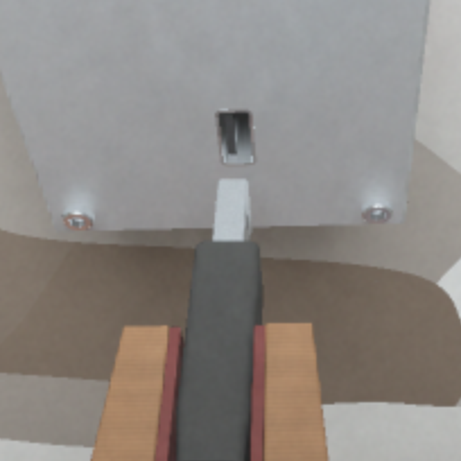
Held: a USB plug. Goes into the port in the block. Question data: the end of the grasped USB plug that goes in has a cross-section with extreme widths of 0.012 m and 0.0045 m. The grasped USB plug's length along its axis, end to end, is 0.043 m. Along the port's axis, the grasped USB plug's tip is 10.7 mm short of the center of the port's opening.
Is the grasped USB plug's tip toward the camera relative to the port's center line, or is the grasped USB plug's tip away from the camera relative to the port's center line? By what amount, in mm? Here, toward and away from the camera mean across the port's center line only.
Away, 3 mm

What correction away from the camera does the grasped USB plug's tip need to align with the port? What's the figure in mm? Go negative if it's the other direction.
-3

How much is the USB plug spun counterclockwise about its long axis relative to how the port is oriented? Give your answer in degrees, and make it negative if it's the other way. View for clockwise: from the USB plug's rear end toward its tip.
0

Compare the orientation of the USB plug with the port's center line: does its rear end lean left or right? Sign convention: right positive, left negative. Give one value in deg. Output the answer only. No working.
-1

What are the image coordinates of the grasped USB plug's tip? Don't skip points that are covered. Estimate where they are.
x=235, y=203

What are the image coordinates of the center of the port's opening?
x=236, y=138

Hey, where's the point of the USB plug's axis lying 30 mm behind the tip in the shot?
x=221, y=382

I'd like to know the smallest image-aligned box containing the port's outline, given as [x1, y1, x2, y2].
[218, 111, 253, 163]

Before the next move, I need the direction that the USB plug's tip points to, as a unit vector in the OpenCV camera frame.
[0.01, -0.70, 0.72]

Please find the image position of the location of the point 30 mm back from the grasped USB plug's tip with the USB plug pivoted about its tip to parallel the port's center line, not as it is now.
x=227, y=383

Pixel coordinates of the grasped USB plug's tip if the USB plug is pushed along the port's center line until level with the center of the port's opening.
x=237, y=152

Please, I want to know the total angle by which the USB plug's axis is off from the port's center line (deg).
1 degree
